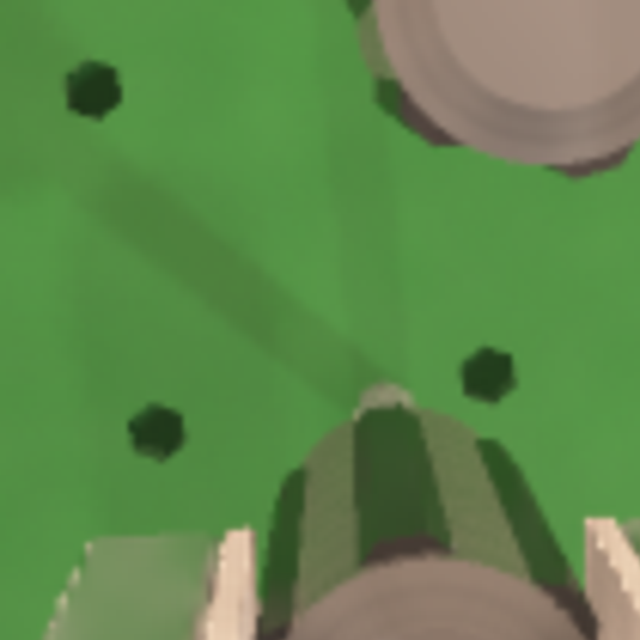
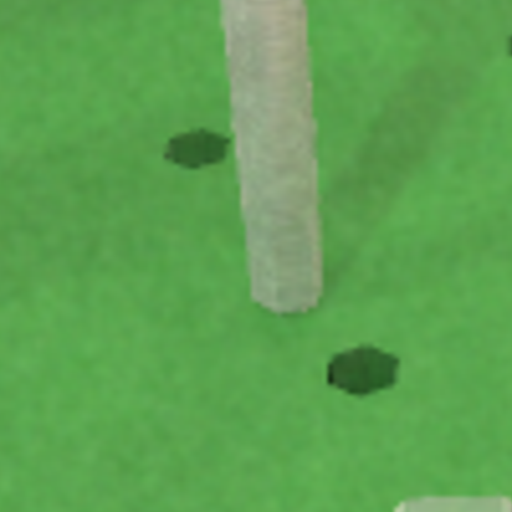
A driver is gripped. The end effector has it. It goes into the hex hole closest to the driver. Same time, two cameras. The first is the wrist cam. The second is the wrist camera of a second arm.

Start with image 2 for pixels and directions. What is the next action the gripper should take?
Turn the driver 8 degrees anticlockwise, as seen from its tail end. Shift the driver 5.9 mm to the right and 10.4 mm nearer to the camera. Then slide it straight in.
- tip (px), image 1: (385, 409)
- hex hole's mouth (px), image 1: (488, 375)
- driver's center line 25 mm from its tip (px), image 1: (389, 437)
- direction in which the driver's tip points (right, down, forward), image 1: [-0.01, -0.17, 0.98]
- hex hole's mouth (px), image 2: (362, 370)
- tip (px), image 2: (288, 294)
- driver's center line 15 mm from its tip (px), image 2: (276, 153)
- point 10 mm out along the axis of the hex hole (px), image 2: (356, 279)
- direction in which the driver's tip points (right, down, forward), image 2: [-0.02, 0.71, 0.70]
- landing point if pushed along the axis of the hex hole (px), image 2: (288, 299)
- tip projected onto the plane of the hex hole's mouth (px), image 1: (384, 408)
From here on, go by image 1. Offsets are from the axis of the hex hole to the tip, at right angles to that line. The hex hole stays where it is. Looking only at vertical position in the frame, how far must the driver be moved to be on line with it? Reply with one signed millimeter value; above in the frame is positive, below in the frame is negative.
+3.6 mm
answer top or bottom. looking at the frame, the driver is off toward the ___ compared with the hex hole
bottom
